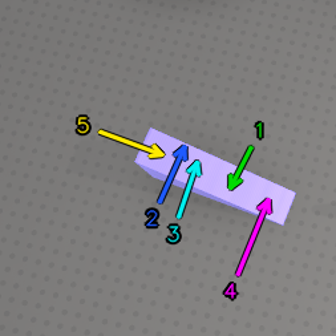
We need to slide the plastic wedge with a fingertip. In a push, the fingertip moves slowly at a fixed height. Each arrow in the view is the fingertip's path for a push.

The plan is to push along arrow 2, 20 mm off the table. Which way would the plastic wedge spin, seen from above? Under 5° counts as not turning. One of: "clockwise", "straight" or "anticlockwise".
clockwise

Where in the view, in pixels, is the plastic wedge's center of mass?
(201, 173)
